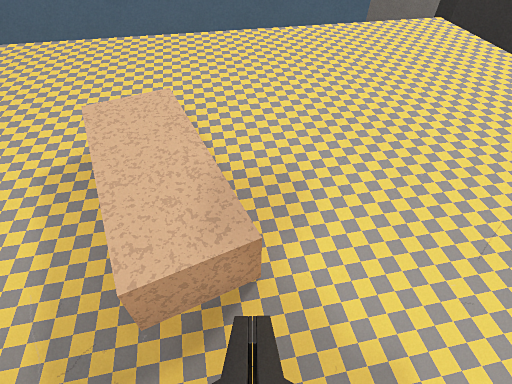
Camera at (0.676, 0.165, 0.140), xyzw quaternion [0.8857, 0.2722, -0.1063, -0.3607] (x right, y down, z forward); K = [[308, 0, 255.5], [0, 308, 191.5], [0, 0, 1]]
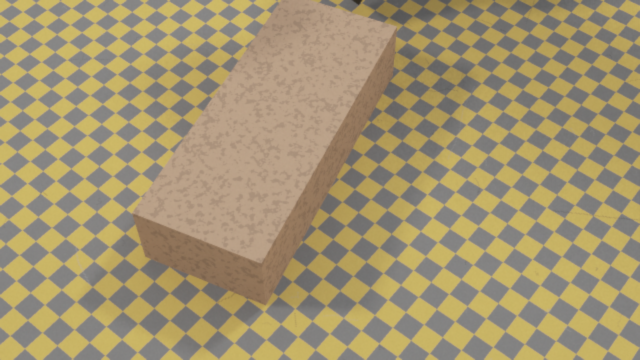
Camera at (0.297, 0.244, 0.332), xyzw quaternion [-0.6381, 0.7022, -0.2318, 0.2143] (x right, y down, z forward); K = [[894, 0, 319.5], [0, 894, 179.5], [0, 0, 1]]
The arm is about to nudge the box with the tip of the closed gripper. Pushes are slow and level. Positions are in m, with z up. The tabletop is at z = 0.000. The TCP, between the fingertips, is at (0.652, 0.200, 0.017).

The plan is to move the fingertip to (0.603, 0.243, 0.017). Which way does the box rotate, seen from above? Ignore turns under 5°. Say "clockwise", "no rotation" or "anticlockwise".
anticlockwise

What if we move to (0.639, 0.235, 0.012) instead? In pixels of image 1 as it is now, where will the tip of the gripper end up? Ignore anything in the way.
(270, 261)

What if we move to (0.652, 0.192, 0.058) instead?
(236, 307)

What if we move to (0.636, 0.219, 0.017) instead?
(246, 277)
